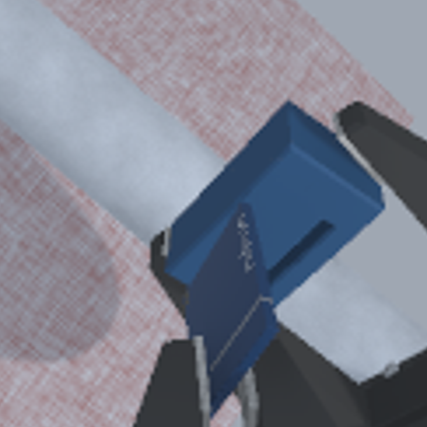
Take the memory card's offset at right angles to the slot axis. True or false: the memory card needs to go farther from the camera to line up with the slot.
True
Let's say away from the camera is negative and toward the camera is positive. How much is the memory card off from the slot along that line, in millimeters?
+11.1 mm
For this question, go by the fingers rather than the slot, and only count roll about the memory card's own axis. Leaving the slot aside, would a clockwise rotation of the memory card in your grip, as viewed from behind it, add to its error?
Yes
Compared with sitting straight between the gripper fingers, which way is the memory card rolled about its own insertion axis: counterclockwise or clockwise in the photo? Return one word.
clockwise
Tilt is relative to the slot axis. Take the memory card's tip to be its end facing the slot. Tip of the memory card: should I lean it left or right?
Right.
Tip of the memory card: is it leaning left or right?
Left.
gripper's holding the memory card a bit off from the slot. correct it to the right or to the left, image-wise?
to the right
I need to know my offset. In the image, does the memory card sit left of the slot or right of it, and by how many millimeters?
Left of it, 13.9 mm
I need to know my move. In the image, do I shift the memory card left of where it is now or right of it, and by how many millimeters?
Right of it, 13.9 mm
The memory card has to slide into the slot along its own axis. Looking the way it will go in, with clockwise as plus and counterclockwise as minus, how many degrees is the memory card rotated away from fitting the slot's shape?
-10°
